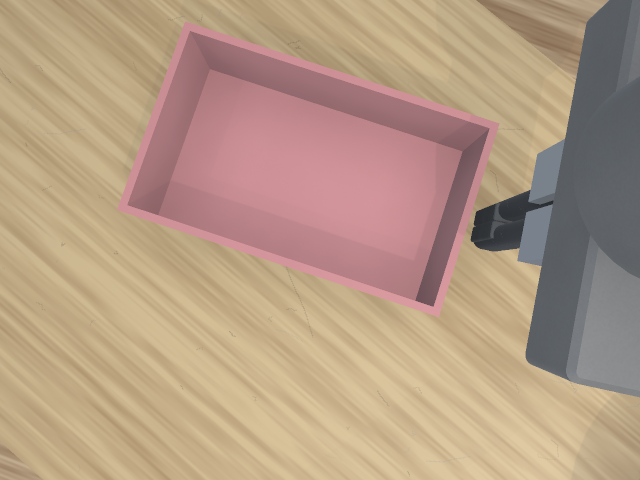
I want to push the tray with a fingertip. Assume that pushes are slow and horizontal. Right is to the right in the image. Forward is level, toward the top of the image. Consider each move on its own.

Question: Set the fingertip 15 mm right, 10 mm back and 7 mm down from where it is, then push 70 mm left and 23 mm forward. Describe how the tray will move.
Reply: It slides along with almost no turn.

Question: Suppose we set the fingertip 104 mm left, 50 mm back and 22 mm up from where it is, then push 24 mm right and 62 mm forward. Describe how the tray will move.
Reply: It slides, and turns counterclockwise by about 20° (seen from above).

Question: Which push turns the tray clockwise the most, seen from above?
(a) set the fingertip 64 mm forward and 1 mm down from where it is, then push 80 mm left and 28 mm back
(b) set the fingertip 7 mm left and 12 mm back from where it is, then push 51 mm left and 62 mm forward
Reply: (a)
